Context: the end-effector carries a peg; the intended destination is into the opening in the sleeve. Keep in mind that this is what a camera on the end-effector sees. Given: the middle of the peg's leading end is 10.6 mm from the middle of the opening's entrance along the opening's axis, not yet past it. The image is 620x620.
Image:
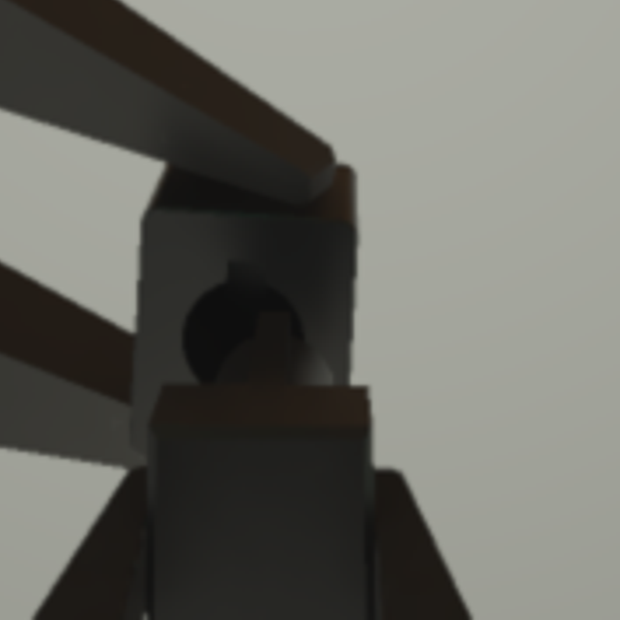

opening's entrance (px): (243, 340)
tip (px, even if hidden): (275, 394)
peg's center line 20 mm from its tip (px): (268, 457)
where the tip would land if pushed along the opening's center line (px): (279, 354)
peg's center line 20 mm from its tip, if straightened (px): (264, 487)
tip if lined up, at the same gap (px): (236, 380)
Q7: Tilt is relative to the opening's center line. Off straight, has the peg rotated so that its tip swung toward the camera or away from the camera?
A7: Away from the camera
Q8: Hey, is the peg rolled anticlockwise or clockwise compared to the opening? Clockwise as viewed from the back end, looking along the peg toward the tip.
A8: anticlockwise
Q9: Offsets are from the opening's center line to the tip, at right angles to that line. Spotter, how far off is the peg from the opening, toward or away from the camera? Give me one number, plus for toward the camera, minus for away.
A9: -1 mm
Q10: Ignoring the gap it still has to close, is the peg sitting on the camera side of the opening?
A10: No
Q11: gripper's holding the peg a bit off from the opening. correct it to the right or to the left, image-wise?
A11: to the left
